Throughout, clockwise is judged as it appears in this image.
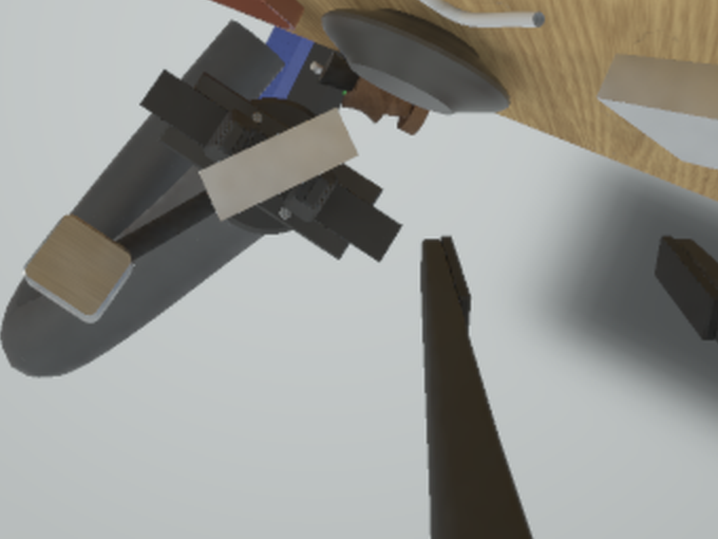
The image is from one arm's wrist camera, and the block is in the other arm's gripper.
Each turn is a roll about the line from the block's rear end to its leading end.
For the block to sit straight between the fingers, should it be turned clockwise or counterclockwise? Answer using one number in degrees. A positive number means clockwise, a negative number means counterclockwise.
-31.9
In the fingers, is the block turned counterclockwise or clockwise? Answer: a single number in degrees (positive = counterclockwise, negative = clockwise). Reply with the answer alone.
-31.9
